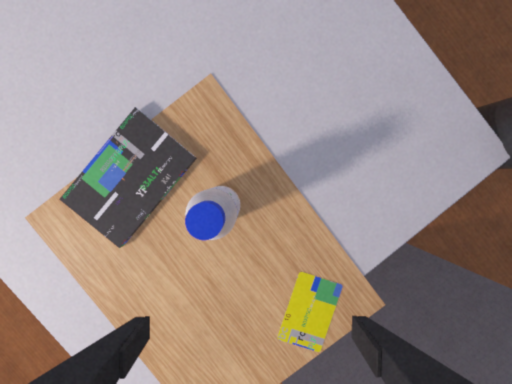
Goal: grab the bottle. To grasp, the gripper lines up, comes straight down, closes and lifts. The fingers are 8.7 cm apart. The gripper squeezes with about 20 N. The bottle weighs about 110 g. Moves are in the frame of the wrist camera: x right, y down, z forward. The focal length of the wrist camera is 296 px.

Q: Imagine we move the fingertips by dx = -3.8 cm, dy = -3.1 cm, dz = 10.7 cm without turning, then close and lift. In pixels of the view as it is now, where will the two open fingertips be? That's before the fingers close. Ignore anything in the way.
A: [151, 225] and [260, 225]

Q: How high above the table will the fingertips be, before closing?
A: 10.6 cm

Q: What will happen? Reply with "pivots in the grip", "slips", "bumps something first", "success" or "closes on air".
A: success

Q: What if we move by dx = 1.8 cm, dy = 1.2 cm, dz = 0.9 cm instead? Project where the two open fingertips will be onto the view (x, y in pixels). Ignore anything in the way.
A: [196, 343] and [384, 342]

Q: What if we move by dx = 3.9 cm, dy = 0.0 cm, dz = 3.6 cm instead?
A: [243, 297] and [400, 297]

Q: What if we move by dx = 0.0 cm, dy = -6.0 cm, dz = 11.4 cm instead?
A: [200, 189] and [306, 189]
